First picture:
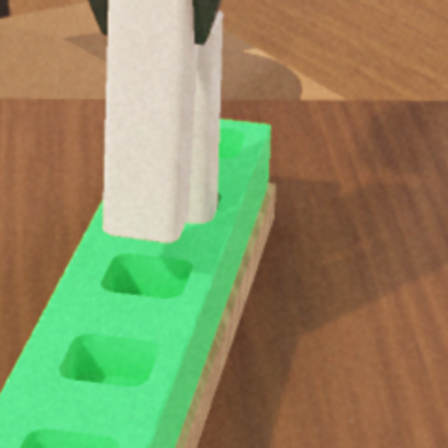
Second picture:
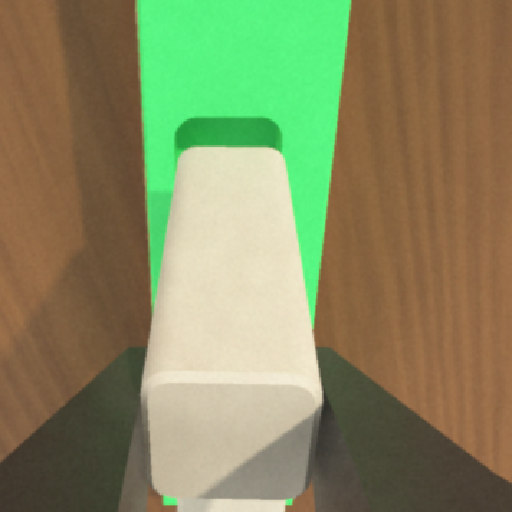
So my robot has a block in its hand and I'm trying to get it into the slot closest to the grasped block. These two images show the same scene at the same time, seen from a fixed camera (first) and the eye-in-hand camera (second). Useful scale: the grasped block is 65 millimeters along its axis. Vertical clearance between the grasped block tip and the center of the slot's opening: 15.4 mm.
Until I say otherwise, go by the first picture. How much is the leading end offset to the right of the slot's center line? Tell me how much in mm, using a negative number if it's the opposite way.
-0.3
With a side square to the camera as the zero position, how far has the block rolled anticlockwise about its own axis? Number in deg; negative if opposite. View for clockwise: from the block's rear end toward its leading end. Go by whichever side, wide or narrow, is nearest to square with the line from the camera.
-11
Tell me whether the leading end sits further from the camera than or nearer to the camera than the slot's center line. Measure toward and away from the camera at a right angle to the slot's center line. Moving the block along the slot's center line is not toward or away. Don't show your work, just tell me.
nearer
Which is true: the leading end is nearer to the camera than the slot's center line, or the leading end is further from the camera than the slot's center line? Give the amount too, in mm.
nearer, 1.1 mm
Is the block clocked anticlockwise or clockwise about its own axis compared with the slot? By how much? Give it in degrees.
0°
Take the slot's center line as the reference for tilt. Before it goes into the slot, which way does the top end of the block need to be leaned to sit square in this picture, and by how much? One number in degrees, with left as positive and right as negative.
2°
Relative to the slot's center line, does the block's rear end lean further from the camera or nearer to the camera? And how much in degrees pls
0°
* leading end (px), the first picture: (146, 223)
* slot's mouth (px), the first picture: (147, 275)
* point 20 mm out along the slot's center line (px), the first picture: (147, 205)
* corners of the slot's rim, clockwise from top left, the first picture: (115, 251), (196, 260), (180, 300), (96, 290)
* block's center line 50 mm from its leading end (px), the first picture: (154, 33)
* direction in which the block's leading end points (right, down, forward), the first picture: [-0.09, 0.82, 0.56]
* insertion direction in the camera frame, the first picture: [-0.06, 0.82, 0.56]
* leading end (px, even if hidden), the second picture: (230, 196)
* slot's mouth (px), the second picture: (227, 170)
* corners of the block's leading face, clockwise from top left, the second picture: (182, 149), (281, 150), (275, 240), (183, 238)
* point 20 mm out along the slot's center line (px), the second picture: (230, 213)
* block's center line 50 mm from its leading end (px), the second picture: (229, 361)
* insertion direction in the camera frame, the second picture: [0.00, -0.61, 0.79]
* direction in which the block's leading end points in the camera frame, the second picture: [0.03, -0.61, 0.79]
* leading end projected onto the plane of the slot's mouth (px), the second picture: (228, 165)
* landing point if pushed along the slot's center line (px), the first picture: (146, 277)
